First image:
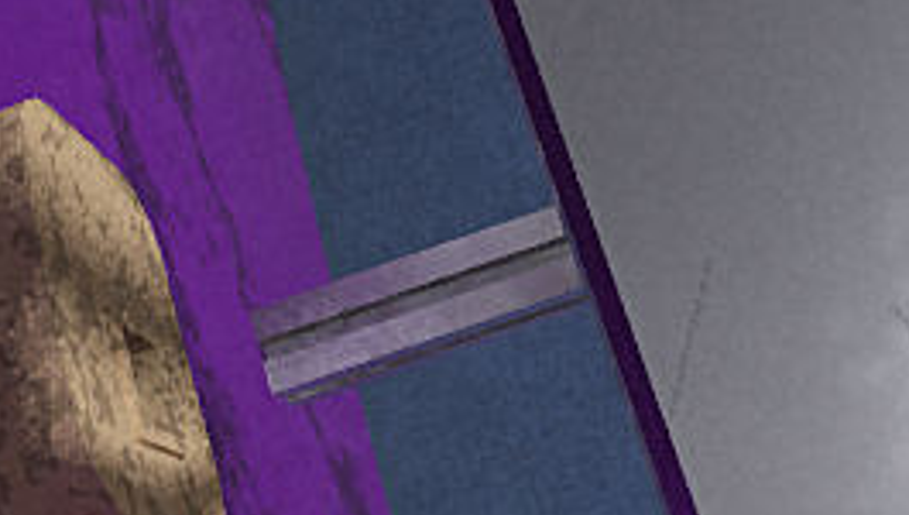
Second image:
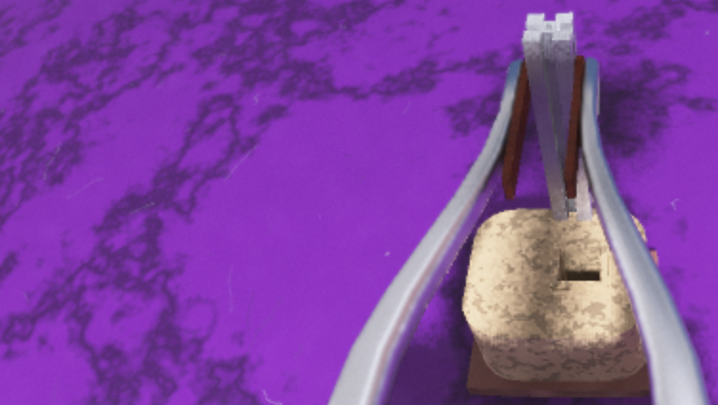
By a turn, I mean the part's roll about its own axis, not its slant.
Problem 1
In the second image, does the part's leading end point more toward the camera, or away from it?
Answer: away
